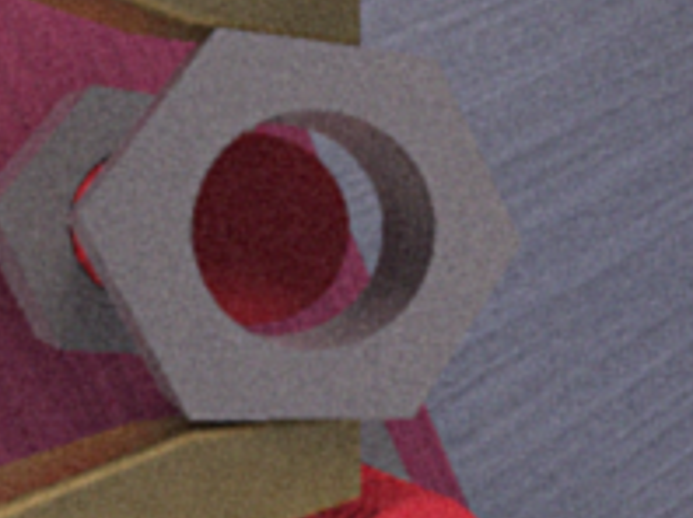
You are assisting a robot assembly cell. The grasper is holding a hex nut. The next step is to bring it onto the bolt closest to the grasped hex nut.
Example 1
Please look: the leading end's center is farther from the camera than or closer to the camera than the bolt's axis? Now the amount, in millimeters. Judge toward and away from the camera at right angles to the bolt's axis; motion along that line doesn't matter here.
0 mm
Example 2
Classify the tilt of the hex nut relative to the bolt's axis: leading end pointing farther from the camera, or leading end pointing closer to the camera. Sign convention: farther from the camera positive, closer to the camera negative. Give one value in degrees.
7
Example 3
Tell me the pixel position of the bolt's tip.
(259, 229)
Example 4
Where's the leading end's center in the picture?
(277, 229)
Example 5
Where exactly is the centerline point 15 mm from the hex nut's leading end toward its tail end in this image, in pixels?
(313, 230)
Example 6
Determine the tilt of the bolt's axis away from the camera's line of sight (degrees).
18 degrees
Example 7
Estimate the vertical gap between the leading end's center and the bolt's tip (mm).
5 mm
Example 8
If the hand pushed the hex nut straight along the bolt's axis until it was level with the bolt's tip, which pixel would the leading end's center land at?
(261, 229)
